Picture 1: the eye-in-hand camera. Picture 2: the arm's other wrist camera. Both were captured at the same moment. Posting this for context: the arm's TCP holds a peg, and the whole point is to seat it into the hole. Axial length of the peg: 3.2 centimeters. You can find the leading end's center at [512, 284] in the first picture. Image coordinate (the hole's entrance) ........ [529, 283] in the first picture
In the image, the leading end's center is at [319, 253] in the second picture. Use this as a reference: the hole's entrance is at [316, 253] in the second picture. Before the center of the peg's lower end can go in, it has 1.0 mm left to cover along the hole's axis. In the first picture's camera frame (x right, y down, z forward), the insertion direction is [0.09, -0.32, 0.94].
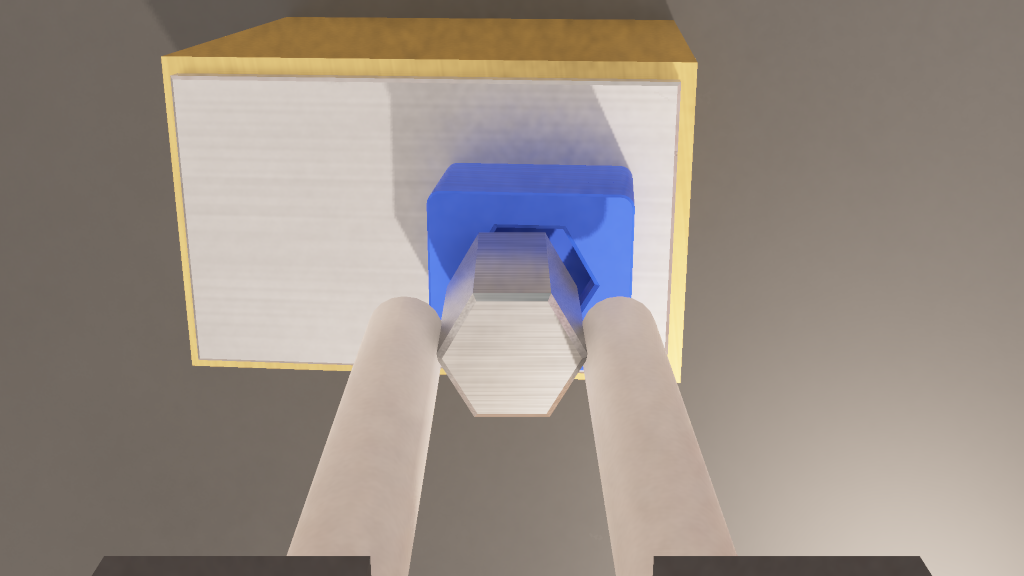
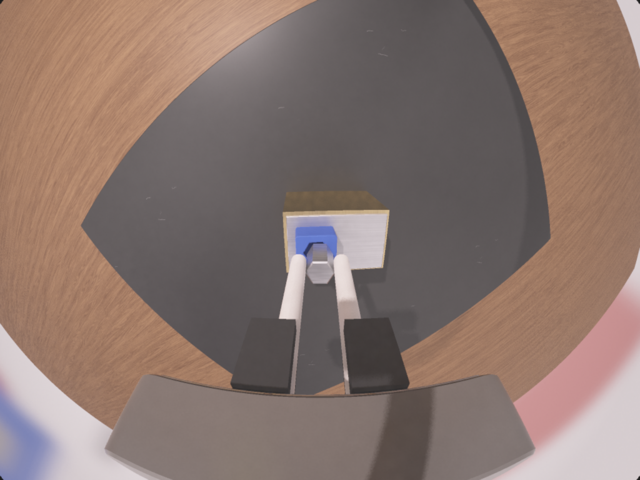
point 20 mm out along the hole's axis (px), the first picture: [519, 325]
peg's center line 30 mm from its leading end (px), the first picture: [512, 352]
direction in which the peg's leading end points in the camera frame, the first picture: [0.00, -0.32, 0.95]
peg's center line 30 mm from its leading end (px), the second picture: [319, 272]
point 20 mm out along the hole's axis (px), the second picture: [318, 264]
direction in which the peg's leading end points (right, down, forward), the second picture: [0.00, -0.40, 0.92]
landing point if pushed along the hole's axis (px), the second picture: [319, 253]
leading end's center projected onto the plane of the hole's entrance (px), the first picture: [512, 282]
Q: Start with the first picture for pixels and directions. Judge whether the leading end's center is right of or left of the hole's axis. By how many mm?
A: left, 3 mm
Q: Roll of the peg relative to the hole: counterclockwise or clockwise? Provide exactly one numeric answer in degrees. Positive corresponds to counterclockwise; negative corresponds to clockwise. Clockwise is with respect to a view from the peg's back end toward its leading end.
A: 0.0
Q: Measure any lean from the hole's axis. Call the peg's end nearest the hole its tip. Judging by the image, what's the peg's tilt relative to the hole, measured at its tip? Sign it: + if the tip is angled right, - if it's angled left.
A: -4.9°
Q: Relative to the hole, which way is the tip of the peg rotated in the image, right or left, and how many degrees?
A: Left, 4.9 degrees
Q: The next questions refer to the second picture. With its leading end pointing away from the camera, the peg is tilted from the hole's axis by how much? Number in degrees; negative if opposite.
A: 0.9
